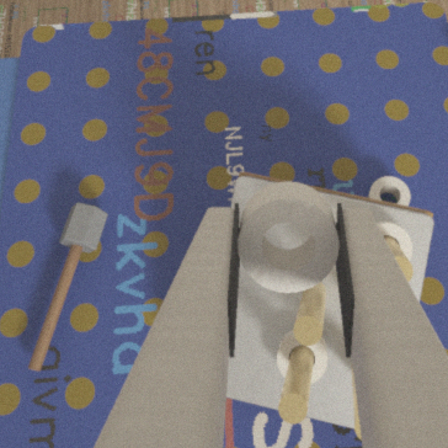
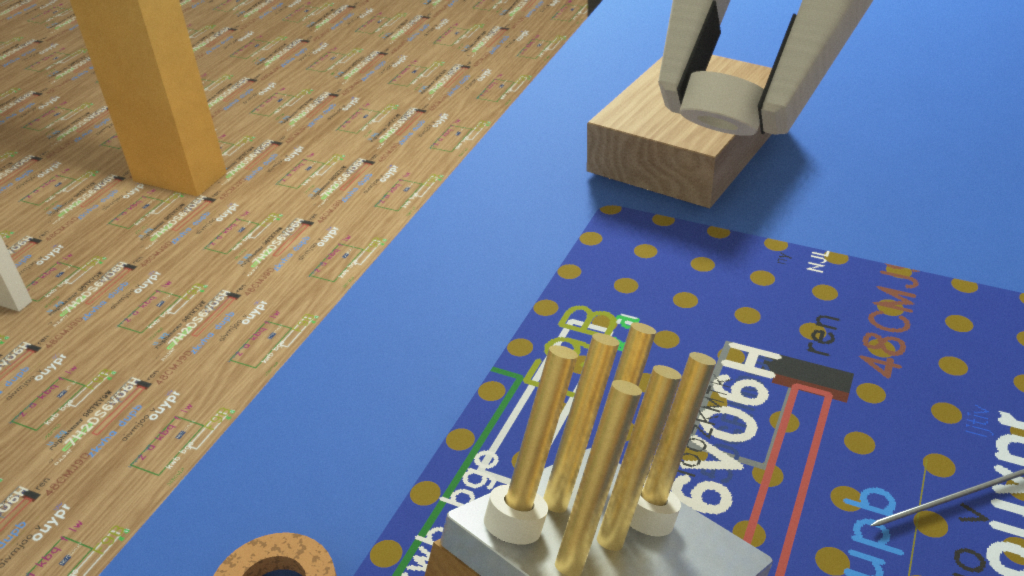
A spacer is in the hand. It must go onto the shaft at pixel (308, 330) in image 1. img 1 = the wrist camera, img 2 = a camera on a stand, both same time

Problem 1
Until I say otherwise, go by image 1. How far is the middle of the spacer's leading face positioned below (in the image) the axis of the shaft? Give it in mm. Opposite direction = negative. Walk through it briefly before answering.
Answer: Leading end at x=287, y=226, shaft at x=308, y=330
Gap along the axis ≈ 81.4 mm
Pushed straight on, it lands at x=305, y=201
Its miss has a component of 129.7 px toward the top of the picture
Scale that way ≈ 3.28 px/mm
Offset = 129.7 / 3.28 = 39.5 mm
Answer: -39.5
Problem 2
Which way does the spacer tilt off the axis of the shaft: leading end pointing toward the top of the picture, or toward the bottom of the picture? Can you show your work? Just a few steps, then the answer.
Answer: Leading end at x=287, y=226
10 mm back along its center line: x=288, y=247
If it were straight, that would be at x=283, y=231
The difference has a component of 16.6 px toward the bottom of the picture
At about 5.38 px/mm, that's 16.6 / 5.38 = 3.1 mm
Its rear end leans asin(3.1 / 10) = 18° that way, so its leading end points toward the top of the picture
Answer: up
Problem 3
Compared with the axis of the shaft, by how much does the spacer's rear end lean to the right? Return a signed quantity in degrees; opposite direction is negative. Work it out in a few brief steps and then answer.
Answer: Leading end at x=287, y=226
10 mm back along its center line: x=288, y=247
If it were straight, that would be at x=283, y=231
The difference has a component of 4.6 px to the right
At about 5.27 px/mm, that's 4.6 / 5.27 = 0.9 mm
Its rear end leans asin(0.9 / 10) = 5° that way, so its leading end points to the left
Answer: 5
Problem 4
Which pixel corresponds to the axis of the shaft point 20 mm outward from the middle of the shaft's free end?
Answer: x=304, y=347
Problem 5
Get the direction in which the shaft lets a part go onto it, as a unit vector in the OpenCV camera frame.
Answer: [0.09, 0.10, 0.99]
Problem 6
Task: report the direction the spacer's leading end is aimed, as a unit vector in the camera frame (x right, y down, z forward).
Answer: [0.00, -0.21, 0.98]
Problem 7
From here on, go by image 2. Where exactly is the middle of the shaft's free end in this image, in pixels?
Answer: x=667, y=372
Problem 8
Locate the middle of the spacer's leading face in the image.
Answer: x=717, y=122
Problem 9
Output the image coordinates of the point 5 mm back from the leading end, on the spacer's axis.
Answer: x=723, y=103
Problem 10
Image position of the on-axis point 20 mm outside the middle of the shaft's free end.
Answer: x=687, y=313
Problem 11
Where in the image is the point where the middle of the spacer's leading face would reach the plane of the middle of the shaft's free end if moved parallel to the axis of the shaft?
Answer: x=622, y=412
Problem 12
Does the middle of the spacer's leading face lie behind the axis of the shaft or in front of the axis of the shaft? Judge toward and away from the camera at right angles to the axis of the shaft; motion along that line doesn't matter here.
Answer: in front
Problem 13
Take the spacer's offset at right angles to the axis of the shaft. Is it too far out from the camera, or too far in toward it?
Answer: Too far in toward the camera, 38.7 mm.
